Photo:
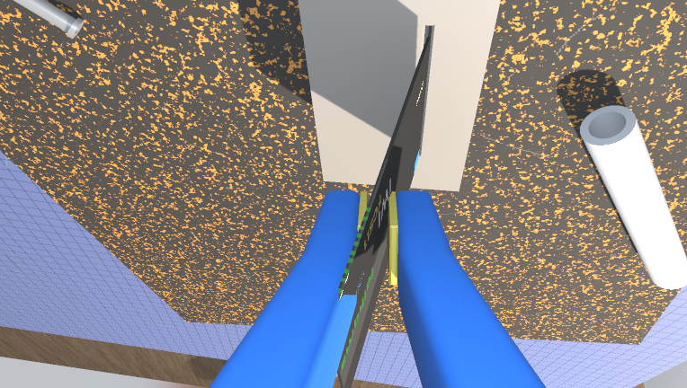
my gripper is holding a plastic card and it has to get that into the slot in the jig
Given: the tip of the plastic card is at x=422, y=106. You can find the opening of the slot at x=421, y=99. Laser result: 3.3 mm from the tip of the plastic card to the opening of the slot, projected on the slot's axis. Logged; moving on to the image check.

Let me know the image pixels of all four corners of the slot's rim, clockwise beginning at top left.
x=425, y=27, x=432, y=28, x=419, y=154, x=414, y=153
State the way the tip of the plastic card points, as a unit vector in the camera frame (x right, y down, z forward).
[0.28, -0.75, 0.59]
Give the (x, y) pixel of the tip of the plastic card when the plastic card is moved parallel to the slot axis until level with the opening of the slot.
x=422, y=99
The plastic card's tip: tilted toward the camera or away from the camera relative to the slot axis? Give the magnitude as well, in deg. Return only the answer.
Toward, 1°
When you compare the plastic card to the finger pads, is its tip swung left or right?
Right
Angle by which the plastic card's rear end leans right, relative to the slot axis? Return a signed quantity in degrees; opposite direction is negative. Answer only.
-10
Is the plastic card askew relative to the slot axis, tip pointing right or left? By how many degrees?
Right, 10°
